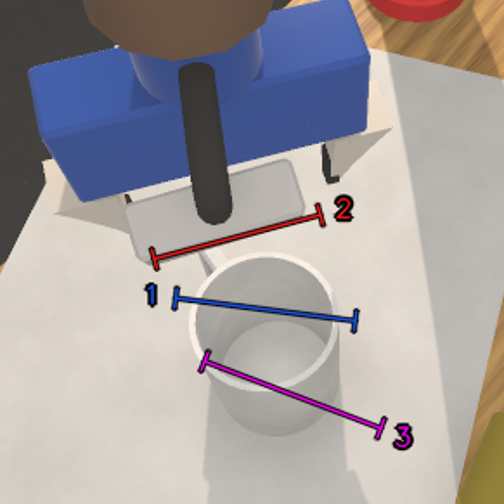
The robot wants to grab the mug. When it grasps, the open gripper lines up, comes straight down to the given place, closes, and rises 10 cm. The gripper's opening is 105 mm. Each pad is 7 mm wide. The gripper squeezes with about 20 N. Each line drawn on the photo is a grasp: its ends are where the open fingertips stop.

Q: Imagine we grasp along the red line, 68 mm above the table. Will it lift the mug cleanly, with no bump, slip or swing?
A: No
